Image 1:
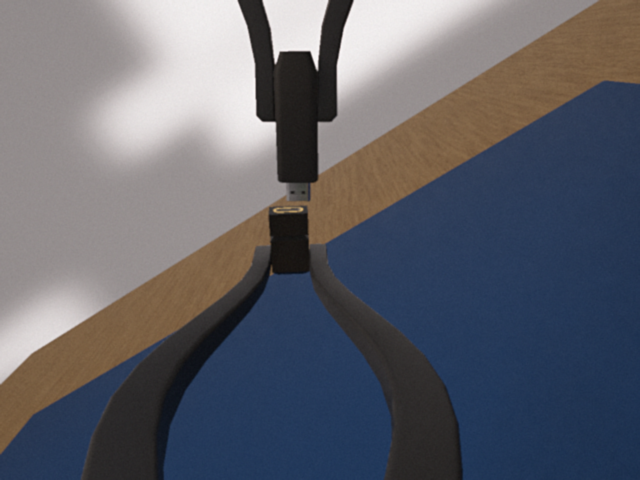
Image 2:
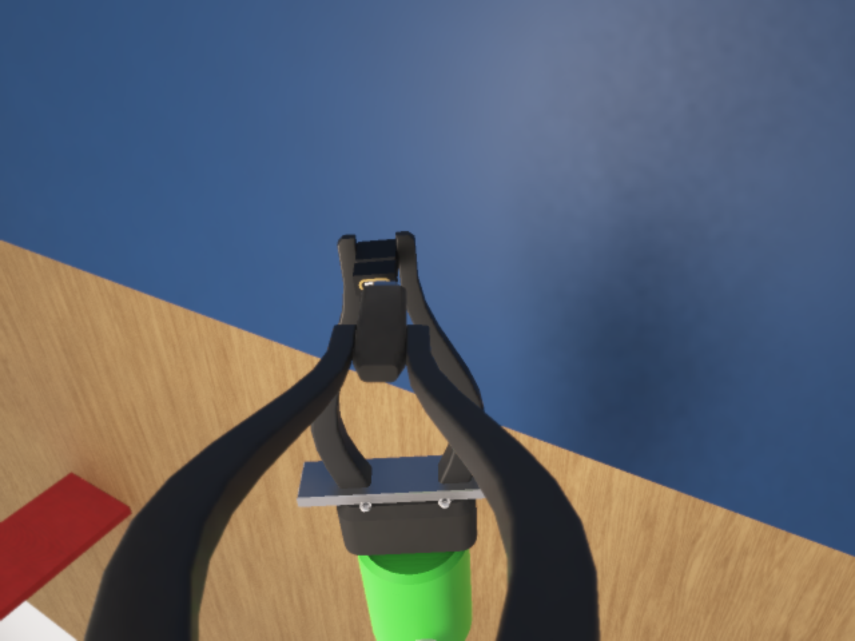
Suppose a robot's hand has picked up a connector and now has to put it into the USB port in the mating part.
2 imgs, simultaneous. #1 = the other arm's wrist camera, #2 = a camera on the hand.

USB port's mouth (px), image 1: (288, 209)
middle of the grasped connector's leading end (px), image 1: (298, 200)
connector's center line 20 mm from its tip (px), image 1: (297, 142)
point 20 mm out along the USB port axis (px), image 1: (285, 152)
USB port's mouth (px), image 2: (375, 284)
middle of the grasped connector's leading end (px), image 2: (385, 284)
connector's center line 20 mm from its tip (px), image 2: (382, 316)
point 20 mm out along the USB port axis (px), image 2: (371, 321)
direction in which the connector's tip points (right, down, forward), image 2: [-0.02, -0.51, 0.86]
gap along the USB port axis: 2.6 mm
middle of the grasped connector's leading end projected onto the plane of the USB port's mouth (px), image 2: (385, 279)
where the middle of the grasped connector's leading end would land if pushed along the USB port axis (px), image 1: (298, 208)
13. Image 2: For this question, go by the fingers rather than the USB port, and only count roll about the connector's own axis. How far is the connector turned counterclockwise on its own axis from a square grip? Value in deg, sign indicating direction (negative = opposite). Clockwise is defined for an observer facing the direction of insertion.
0.0
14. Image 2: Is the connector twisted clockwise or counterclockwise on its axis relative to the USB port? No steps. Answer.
clockwise
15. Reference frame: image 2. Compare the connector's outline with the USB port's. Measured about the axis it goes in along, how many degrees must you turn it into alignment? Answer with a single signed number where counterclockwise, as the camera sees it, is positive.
+6.2 degrees
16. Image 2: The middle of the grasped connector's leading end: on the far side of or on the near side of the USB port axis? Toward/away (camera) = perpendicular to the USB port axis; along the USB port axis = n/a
near side
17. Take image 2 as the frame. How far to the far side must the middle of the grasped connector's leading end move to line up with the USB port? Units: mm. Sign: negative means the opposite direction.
2.2
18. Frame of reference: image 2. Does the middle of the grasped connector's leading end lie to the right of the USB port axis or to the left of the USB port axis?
right
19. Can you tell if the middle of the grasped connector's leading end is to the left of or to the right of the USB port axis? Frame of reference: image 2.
right
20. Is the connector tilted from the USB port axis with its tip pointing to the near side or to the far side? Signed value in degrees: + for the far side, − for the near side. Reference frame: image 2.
5.5
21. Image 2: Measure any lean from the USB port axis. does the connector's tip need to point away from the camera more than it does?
no
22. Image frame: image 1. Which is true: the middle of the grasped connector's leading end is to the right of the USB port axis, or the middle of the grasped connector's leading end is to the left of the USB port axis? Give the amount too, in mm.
right, 3.7 mm
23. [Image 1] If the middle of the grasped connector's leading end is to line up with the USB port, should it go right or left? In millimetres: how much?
left, 3.7 mm
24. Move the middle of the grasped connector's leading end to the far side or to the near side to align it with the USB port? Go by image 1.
near side
